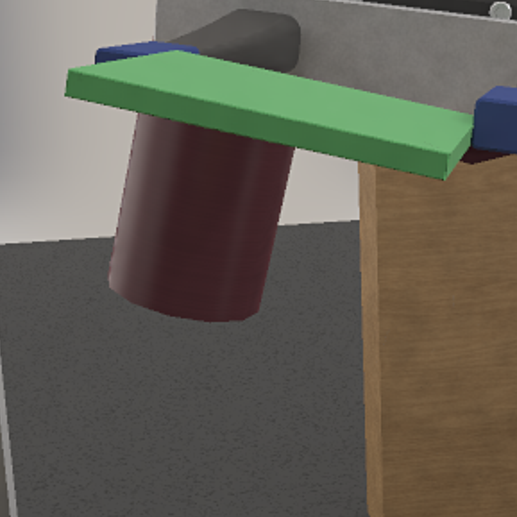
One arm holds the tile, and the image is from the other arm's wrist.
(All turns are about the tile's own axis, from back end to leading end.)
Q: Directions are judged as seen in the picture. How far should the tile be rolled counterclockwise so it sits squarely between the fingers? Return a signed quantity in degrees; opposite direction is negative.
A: 5
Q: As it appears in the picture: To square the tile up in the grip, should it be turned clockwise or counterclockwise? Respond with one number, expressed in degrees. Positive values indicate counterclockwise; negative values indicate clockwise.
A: 5
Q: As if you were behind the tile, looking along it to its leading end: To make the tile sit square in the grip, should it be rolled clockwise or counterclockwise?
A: clockwise
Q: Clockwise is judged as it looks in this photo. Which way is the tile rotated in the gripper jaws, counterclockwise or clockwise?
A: clockwise
